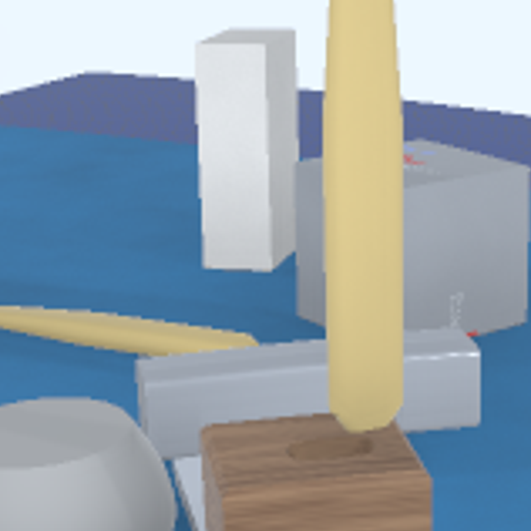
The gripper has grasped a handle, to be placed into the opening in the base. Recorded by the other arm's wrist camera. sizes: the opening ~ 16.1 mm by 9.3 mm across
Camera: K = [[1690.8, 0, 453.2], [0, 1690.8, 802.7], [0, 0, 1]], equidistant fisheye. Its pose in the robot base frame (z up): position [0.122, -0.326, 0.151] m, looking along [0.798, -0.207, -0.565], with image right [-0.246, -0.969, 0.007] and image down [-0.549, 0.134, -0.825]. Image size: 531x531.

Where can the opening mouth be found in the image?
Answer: (331, 448)
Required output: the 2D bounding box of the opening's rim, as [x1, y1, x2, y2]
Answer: [285, 436, 376, 460]
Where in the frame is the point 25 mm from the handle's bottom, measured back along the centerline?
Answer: (364, 291)
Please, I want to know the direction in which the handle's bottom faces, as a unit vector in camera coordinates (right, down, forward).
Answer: [-0.01, 0.82, 0.57]
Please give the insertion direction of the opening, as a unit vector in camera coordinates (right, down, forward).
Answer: [-0.01, 0.82, 0.57]
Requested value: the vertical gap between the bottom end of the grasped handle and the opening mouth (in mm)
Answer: 2.2
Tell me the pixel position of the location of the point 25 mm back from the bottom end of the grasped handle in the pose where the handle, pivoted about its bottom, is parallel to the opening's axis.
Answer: (364, 291)
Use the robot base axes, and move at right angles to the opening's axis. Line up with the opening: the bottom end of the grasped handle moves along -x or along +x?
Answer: -x
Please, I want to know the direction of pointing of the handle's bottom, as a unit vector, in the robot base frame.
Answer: [0.00, 0.00, -1.00]
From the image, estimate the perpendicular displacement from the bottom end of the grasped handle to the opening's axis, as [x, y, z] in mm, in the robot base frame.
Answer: [-3.6, 7.1, 0.0]
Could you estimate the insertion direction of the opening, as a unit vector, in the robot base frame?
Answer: [0.00, 0.00, -1.00]
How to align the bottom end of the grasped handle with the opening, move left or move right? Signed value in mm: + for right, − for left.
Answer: -6.4
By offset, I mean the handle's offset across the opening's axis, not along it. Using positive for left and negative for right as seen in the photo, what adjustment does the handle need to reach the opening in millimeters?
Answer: +6.4 mm
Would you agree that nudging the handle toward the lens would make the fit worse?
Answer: No
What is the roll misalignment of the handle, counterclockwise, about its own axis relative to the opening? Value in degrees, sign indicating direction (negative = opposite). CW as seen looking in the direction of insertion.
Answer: 14
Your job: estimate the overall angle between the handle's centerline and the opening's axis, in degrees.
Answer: 0
